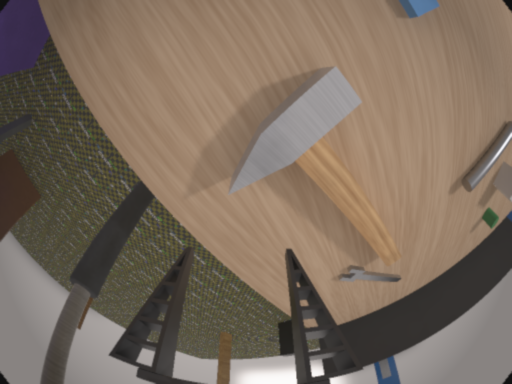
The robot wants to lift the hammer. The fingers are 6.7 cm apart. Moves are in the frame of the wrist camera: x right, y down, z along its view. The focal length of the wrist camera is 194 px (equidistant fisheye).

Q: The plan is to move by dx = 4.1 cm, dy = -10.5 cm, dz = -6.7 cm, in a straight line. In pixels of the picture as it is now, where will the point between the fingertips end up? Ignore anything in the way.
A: (321, 50)

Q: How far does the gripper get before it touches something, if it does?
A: All the way

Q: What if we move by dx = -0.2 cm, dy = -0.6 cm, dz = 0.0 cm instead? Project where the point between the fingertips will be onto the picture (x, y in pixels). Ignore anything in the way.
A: (234, 244)

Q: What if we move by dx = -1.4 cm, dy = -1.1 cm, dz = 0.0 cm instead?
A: (218, 237)
